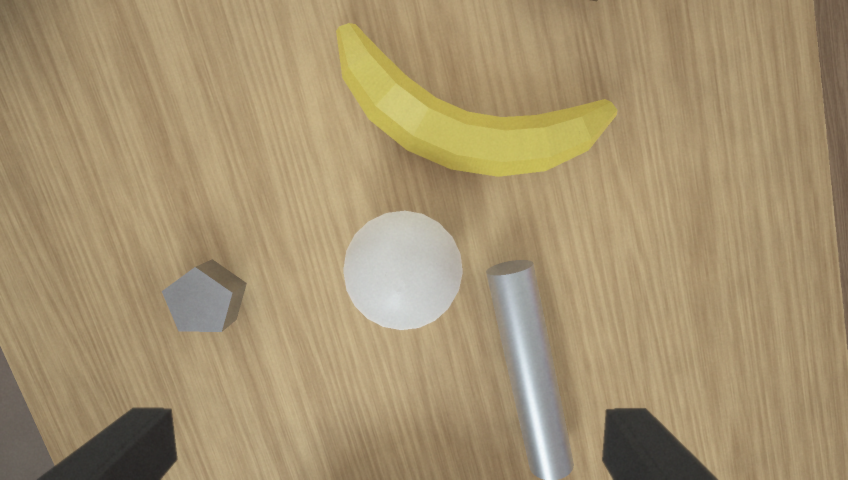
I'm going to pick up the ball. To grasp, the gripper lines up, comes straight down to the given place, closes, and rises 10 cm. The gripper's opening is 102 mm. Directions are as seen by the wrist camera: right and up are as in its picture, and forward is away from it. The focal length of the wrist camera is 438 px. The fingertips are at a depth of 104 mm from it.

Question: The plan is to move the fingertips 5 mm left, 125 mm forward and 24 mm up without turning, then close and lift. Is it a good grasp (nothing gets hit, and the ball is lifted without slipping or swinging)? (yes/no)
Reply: no

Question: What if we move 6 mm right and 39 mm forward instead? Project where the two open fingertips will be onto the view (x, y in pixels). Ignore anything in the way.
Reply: (261, 380) and (573, 380)

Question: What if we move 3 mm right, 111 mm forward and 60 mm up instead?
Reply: (308, 211) and (516, 210)

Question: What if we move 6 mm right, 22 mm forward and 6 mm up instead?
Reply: (241, 380) and (594, 381)

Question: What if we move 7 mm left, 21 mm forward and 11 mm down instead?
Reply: (192, 439) and (546, 440)
